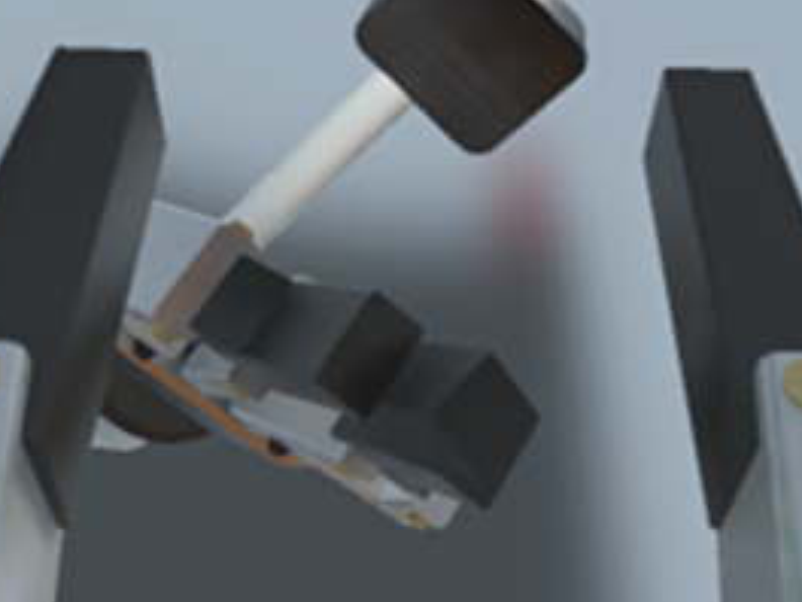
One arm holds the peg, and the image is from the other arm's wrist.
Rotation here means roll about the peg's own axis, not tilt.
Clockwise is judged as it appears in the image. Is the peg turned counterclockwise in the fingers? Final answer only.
No

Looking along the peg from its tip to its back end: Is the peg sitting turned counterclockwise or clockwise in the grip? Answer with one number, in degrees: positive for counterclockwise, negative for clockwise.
-14

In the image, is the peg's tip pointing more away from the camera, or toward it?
Toward

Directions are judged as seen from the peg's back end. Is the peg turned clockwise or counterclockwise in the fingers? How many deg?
Counterclockwise, 14°

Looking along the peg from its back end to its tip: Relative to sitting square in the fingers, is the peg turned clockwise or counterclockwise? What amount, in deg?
Counterclockwise, 14°
